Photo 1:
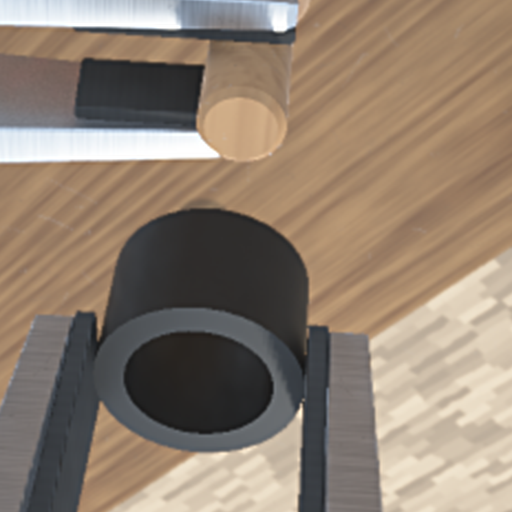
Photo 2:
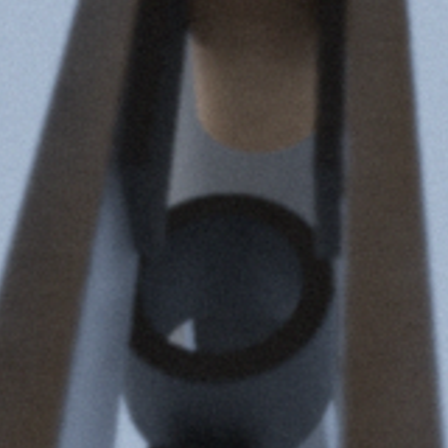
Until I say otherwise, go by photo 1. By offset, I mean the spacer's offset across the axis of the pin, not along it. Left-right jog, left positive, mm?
-1.2 mm
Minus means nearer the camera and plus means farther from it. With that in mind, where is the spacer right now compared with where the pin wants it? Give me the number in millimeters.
+5.5 mm
